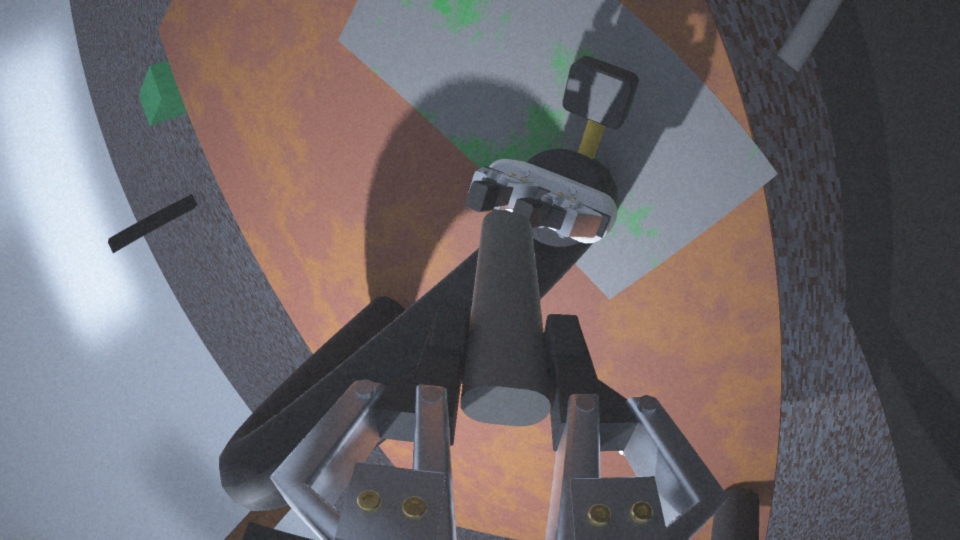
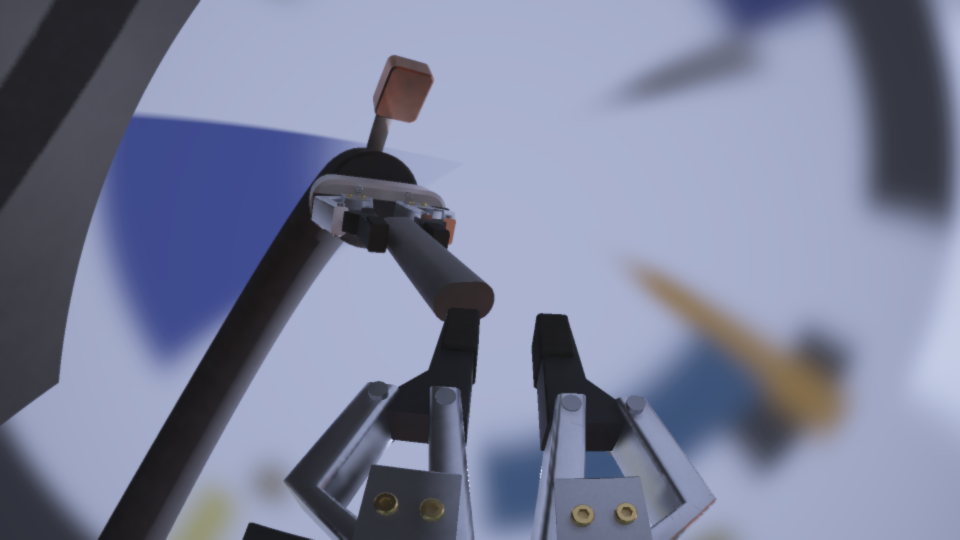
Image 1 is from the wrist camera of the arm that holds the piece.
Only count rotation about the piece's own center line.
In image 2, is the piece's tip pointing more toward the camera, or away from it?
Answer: Toward
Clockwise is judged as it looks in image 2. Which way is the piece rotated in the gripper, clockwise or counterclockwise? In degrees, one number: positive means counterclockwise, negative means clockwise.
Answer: 5
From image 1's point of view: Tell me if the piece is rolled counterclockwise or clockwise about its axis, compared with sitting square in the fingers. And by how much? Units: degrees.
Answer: Clockwise, 5 deg
